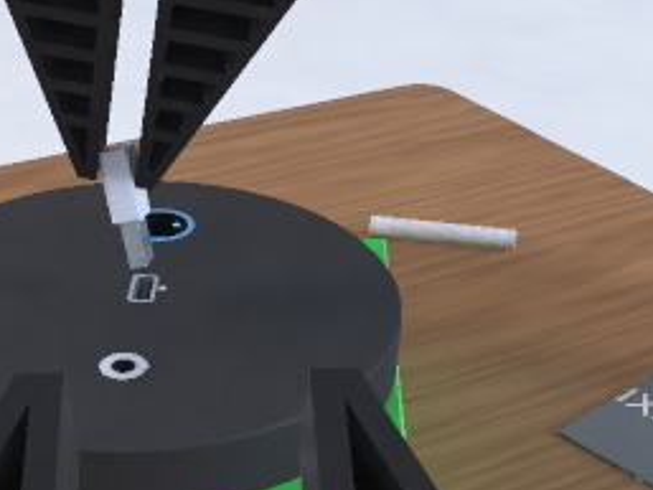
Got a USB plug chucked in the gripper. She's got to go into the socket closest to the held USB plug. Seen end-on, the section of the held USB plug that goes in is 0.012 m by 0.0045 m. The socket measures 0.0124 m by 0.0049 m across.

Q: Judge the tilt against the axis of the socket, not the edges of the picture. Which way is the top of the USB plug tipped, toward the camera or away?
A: away

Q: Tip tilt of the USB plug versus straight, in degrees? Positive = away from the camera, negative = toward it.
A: -18°

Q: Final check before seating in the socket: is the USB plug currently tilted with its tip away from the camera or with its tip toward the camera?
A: It is tilted with its tip 18° toward the camera.

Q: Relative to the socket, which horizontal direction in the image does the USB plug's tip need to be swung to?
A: Left

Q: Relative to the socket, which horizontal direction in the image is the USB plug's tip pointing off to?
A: Right

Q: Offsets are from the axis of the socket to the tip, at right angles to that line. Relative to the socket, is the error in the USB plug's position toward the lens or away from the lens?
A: Toward the lens

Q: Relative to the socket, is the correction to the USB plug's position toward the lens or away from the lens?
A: Away from the lens
